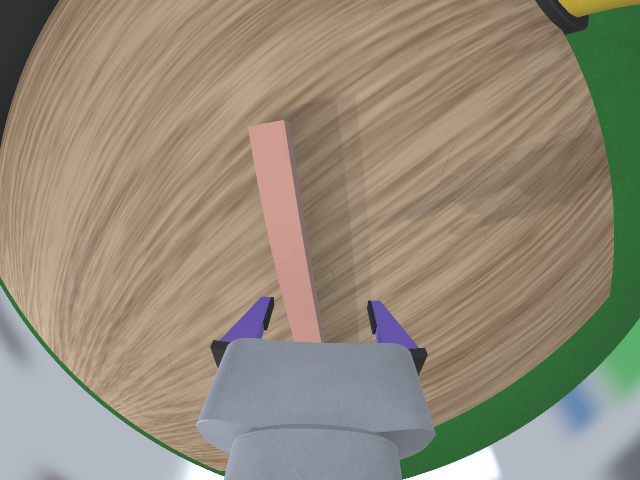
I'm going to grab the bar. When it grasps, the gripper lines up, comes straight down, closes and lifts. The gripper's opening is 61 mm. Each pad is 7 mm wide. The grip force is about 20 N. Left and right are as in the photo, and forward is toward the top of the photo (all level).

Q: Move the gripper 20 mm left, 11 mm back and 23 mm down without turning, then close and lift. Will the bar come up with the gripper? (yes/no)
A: no
